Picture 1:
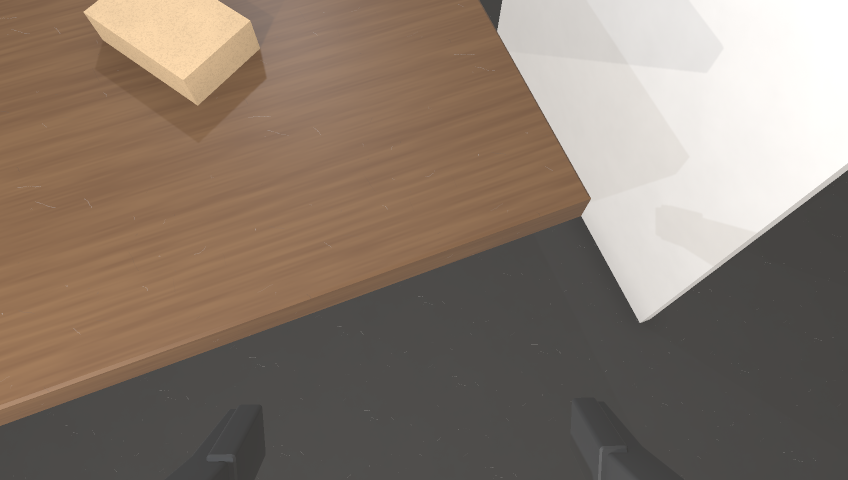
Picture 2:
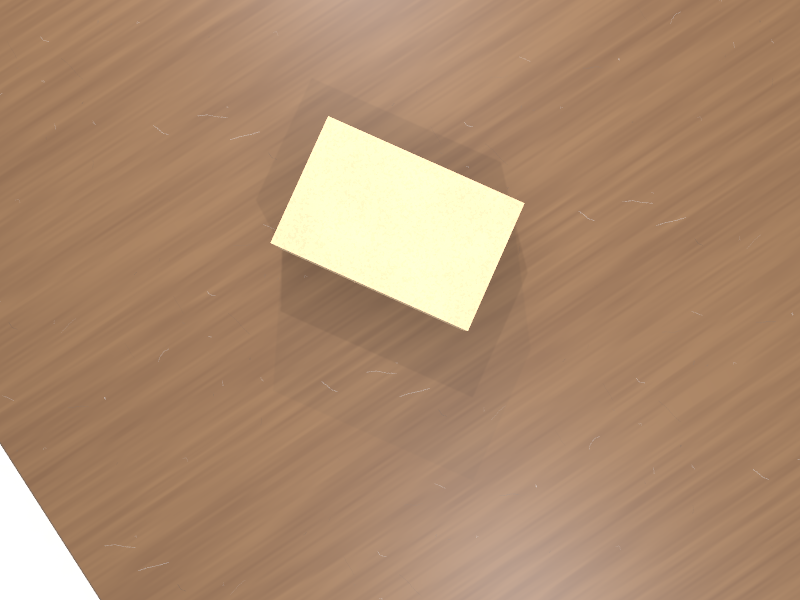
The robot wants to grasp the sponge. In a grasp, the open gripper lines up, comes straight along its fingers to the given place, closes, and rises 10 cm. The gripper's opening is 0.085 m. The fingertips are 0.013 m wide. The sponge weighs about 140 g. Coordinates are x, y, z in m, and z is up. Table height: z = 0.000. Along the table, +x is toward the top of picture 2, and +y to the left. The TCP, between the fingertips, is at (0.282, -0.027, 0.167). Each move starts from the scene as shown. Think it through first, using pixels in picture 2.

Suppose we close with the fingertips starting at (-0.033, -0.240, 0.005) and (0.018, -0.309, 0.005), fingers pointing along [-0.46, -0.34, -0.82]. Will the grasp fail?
Open fingertips: (357, 380) and (497, 277)
Their height above the table: 0.005 m
Way in: a finger hits the sponge at (483, 222).
Answer: Yes

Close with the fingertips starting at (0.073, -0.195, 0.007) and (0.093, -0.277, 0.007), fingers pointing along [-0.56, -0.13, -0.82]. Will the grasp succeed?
Open fingertips: (264, 164) and (433, 123)
Their height above the table: 0.007 m
Way in: clear.
The fingers overlap it by 0.021 m from their tips.
They meet a corner or a slope.
That's too steep for friction to hold.
Answer: No.

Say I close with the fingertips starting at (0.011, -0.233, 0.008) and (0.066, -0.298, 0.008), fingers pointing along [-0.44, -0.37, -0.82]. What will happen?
Open fingertips: (342, 289) and (475, 177)
Their height above the table: 0.008 m
Way in: a finger hits the sponge at (299, 256).
Answer: A finger hits the sponge on the way in.

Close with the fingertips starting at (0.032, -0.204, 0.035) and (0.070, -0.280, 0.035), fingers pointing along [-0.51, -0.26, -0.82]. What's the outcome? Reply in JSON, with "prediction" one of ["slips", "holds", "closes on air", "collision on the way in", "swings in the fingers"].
Open fingertips: (271, 240) and (444, 154)
Their height above the table: 0.035 m
Way in: clear.
Between the pads: nothing. They close 0.004 m short of it.
Answer: {"prediction": "closes on air"}
